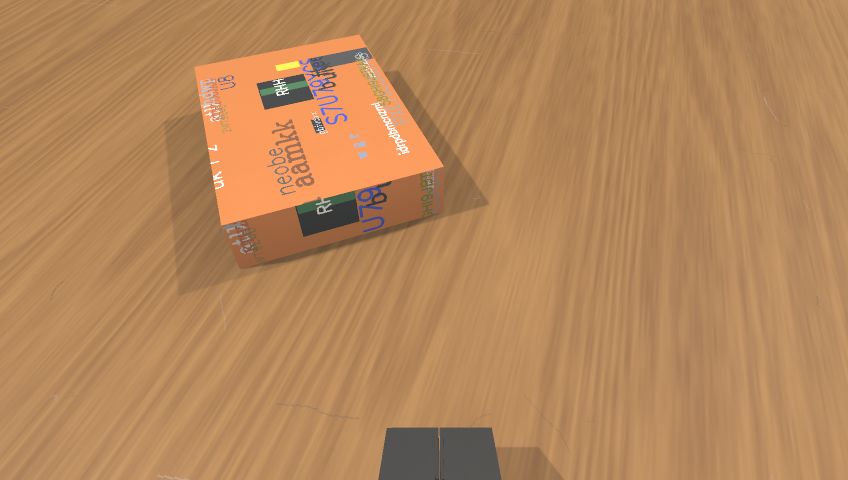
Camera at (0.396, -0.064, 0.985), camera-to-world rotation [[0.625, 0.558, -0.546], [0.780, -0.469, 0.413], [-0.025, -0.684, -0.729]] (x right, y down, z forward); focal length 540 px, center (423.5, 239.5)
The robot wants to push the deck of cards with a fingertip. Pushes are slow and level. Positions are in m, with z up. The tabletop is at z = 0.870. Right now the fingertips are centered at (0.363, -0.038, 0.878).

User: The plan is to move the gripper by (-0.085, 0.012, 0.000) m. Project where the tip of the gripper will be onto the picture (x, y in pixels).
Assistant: (283, 204)

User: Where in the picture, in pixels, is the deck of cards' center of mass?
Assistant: (308, 133)

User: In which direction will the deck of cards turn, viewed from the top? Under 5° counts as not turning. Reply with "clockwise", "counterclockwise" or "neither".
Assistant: clockwise
